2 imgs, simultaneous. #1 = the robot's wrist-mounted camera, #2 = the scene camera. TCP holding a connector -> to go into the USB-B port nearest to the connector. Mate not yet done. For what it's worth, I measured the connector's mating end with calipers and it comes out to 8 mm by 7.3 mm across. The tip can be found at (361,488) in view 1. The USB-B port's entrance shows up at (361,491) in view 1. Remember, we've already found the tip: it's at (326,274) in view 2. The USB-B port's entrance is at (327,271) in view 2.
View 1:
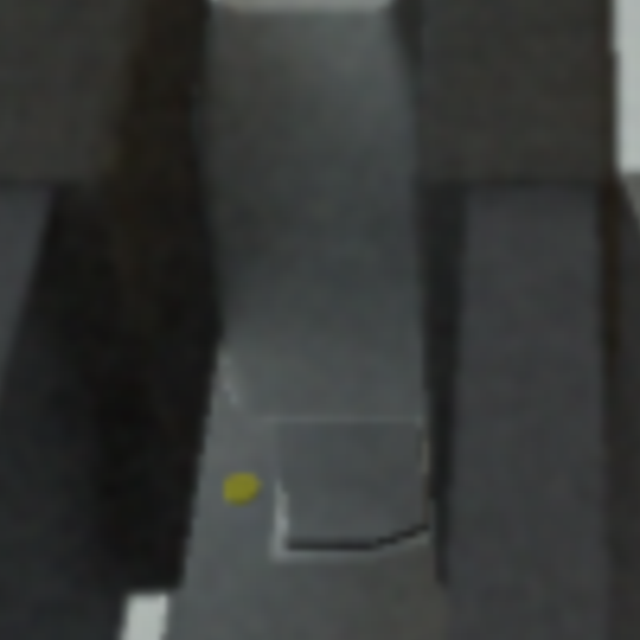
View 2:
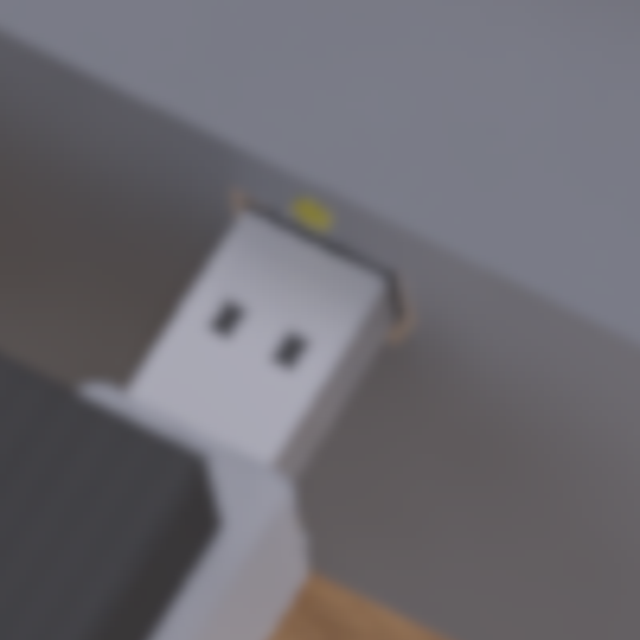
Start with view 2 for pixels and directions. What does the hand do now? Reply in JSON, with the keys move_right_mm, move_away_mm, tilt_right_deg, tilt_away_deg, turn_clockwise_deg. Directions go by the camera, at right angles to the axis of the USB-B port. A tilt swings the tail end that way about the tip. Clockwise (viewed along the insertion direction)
{"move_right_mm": 0.0, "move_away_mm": 0.0, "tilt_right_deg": 0, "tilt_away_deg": 0, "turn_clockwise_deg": 0}
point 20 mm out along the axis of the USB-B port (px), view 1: (337,231)
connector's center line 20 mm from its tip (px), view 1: (337,228)
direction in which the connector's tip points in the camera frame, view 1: [0.00, 0.76, 0.65]
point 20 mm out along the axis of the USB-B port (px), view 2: (116,603)
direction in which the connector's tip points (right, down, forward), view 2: [0.48, -0.82, 0.32]
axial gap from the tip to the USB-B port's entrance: 0.2 mm
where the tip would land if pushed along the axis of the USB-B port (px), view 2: (327,272)
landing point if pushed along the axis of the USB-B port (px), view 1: (361,490)
